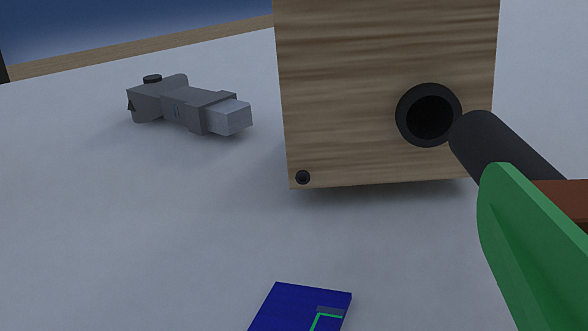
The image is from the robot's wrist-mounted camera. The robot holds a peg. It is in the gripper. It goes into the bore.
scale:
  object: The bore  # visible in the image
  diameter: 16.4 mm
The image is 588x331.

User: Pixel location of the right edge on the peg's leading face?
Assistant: [497, 134]
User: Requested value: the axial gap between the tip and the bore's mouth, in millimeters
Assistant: 30.4
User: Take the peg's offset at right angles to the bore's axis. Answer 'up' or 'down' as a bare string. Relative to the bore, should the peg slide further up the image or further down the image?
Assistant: down
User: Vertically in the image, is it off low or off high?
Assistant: High
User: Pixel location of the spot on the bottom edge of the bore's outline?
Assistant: [427, 139]
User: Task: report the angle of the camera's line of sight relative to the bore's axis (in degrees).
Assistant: 24
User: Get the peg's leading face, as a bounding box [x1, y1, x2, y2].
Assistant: [450, 112, 497, 156]
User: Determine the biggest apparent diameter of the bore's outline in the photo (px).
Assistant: 49
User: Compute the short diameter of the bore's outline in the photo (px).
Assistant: 43
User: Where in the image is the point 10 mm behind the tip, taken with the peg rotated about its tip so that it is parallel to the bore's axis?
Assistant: [484, 148]
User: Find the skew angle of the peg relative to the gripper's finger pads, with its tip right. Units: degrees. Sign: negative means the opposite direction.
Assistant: -3
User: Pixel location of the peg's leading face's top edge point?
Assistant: [477, 111]
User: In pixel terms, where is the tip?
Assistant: [474, 134]
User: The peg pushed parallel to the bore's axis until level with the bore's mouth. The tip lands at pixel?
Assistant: [447, 101]
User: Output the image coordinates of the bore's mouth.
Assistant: [429, 117]
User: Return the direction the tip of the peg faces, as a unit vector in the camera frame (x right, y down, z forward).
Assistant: [-0.05, -0.43, 0.90]
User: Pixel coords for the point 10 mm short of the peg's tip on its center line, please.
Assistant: [486, 147]
